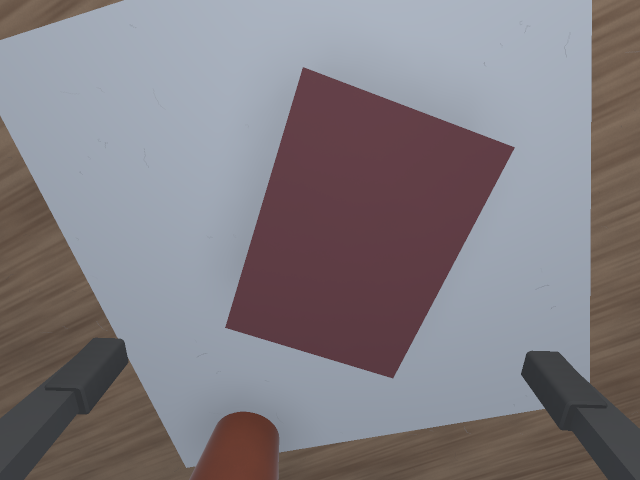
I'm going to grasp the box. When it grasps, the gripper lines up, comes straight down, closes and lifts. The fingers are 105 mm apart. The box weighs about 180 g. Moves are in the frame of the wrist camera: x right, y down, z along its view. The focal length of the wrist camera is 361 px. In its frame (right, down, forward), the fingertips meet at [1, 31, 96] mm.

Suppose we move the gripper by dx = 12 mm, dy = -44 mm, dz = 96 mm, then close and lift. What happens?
A finger hits the box on the way in.
